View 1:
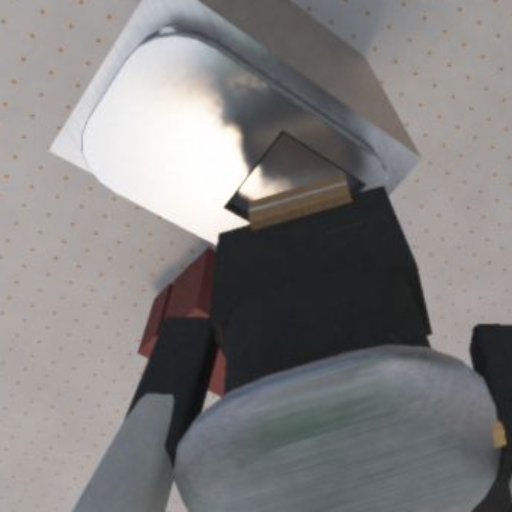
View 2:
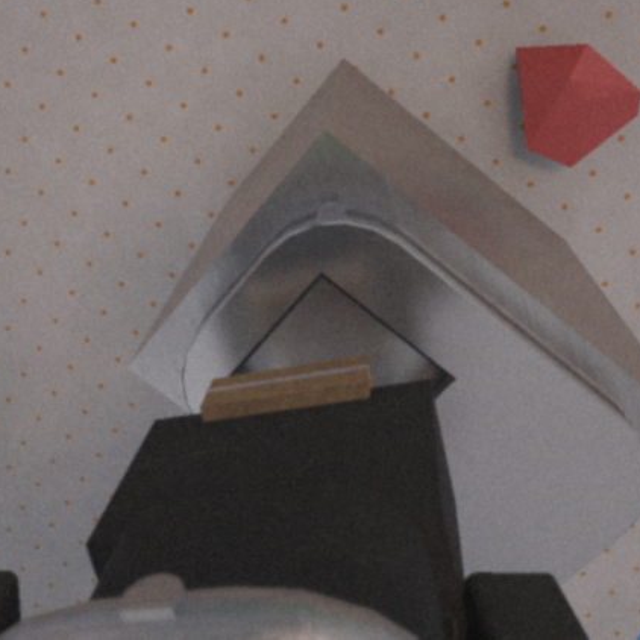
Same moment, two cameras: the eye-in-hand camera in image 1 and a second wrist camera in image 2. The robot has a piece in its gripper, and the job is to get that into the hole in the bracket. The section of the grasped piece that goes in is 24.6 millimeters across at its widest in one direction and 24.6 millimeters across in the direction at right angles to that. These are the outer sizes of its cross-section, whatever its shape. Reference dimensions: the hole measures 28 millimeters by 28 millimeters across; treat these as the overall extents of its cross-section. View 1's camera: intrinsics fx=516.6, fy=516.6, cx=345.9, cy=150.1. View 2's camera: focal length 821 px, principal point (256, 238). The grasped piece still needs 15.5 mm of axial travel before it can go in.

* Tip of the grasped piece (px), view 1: (309, 223)
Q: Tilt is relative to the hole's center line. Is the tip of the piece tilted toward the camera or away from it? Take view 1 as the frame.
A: toward
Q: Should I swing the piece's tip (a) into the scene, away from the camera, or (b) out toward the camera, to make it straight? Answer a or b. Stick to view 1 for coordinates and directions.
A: a
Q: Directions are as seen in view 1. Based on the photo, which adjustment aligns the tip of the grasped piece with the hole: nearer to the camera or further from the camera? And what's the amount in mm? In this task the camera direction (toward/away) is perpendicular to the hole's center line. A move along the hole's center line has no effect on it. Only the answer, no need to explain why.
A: 0.4 mm further
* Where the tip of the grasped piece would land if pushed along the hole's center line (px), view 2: (313, 386)
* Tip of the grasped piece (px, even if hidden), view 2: (307, 433)
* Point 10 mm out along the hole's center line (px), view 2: (330, 414)
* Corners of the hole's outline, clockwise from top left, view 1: (283, 134), (361, 185), (305, 250), (227, 206)
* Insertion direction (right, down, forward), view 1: [-0.12, -0.43, 0.89]
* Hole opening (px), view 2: (333, 384)
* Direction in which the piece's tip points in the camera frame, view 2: [0.16, -0.29, 0.94]
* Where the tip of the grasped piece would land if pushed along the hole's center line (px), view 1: (306, 193)
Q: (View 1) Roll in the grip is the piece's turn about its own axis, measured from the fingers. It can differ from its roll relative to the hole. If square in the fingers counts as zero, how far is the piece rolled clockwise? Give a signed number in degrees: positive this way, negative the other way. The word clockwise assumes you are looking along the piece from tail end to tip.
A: -15
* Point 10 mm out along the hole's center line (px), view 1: (296, 214)
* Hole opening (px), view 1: (294, 195)
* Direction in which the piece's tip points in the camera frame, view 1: [-0.15, -0.45, 0.88]
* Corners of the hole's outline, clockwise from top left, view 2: (321, 279), (448, 379), (343, 481), (222, 390)
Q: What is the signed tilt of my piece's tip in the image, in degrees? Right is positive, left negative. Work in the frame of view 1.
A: -2°
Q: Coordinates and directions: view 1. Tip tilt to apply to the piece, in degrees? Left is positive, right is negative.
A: -2°
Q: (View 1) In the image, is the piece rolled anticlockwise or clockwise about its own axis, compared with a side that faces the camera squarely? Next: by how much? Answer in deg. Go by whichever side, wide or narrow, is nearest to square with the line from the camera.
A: 8° anticlockwise
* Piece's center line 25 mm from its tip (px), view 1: (319, 288)
